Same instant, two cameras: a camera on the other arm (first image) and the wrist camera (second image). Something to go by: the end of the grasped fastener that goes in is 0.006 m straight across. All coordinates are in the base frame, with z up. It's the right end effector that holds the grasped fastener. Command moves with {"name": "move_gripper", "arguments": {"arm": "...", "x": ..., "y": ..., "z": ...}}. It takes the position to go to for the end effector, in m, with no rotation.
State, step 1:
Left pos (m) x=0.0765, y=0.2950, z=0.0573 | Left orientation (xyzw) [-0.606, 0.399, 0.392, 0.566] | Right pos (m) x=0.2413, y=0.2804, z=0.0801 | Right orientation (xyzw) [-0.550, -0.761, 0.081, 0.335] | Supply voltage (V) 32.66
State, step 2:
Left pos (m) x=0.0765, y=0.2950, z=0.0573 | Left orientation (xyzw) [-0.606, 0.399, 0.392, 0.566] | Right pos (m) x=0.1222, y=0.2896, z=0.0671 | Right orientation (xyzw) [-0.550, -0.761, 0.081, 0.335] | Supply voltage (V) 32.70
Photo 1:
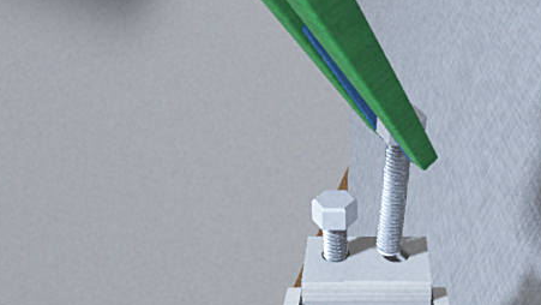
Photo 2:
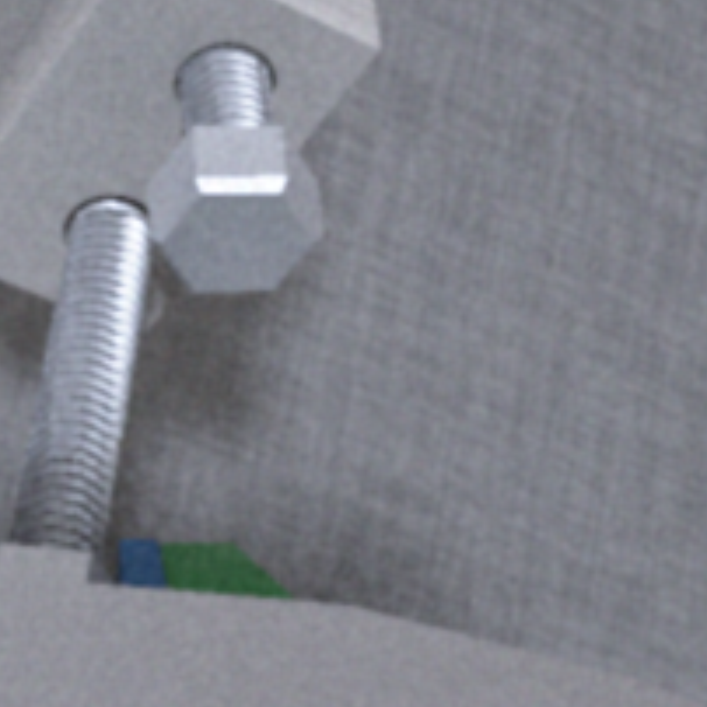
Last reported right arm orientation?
[-0.550, -0.761, 0.081, 0.335]
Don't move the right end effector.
{"name": "move_gripper", "arguments": {"arm": "right", "x": 0.1222, "y": 0.2896, "z": 0.0671}}
